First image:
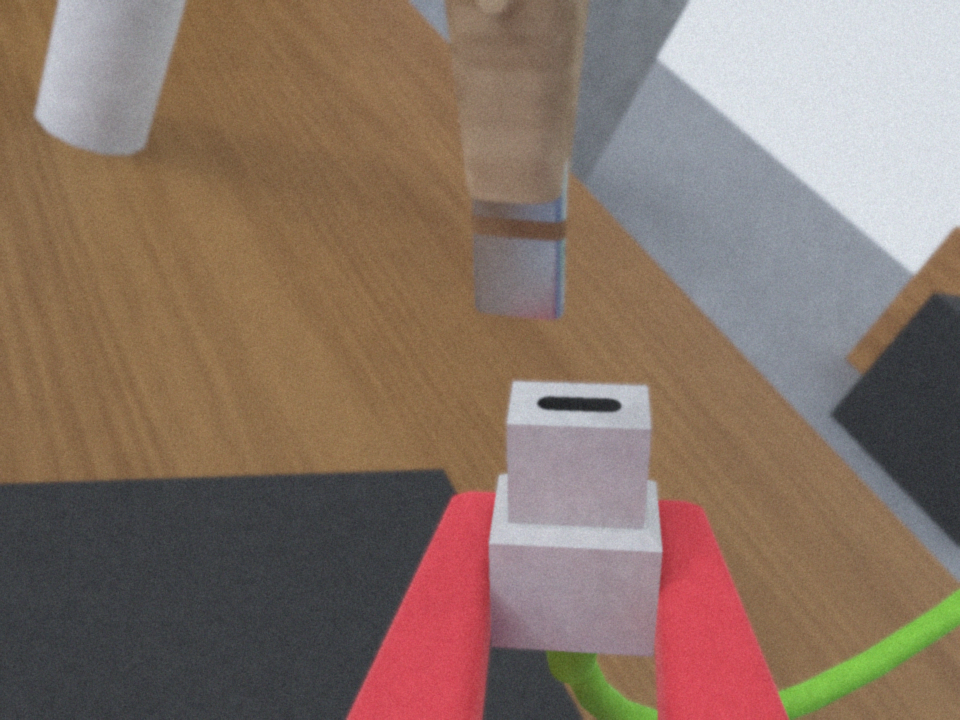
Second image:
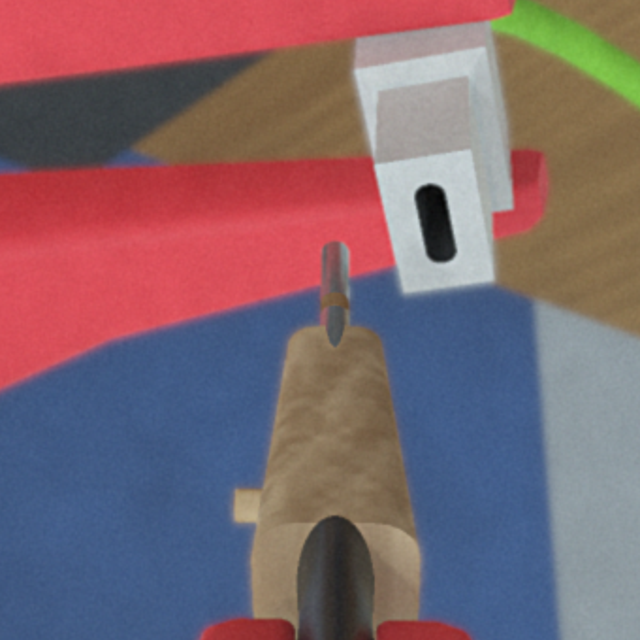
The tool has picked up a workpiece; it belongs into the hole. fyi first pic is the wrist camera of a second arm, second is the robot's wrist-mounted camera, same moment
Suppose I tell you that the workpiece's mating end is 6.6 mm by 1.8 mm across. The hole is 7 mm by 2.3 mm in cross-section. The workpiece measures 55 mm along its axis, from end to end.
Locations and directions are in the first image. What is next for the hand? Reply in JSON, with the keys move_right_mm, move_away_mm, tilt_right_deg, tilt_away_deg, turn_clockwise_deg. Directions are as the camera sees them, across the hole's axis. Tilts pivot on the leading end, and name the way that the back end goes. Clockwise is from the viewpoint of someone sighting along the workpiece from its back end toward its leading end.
{"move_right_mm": 4.7, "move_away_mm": 5.8, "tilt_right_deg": 0, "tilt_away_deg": -2, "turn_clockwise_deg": -11}
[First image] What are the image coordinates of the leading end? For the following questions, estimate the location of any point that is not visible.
(518, 311)
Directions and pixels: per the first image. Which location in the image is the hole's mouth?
(579, 404)
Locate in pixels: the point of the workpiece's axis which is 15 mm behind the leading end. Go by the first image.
(518, 99)
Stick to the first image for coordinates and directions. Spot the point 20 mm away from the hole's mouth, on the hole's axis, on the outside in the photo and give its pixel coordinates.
(586, 167)
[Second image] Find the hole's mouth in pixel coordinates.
(435, 224)
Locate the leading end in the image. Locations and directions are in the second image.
(334, 279)
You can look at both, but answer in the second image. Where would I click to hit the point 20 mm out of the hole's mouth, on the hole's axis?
(436, 406)
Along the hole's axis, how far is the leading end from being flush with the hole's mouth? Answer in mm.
11.3 mm
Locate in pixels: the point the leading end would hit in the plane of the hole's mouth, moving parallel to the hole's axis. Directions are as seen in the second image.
(341, 185)
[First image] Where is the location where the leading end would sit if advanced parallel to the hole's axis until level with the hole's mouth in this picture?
(519, 442)
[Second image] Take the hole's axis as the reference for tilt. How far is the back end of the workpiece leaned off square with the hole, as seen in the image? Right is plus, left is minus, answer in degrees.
2°
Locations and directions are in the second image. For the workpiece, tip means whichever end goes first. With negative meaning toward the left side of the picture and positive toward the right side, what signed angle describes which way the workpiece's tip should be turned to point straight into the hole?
+2°
